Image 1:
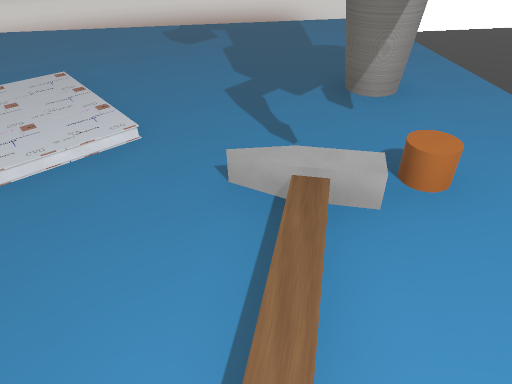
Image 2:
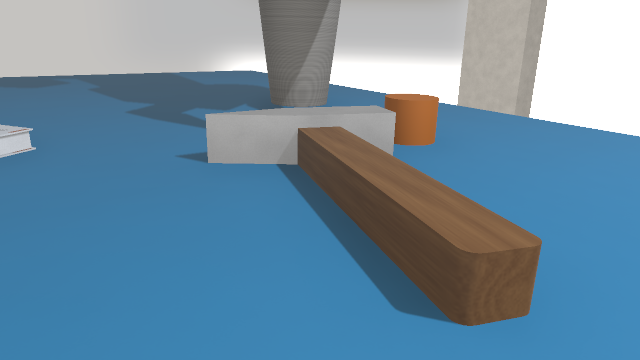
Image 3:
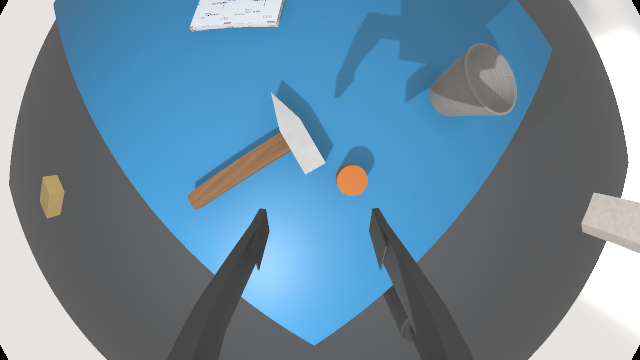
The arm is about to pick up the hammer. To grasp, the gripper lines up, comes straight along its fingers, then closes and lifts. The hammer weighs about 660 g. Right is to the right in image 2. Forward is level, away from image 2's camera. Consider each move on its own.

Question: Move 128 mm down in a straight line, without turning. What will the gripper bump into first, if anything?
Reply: The cylinder

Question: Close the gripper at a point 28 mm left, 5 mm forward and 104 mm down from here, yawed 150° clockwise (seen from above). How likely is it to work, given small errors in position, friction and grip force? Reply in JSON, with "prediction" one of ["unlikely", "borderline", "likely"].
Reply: {"prediction": "unlikely"}

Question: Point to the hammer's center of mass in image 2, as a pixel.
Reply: [321, 137]

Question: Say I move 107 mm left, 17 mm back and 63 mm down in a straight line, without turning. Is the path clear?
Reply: Yes.
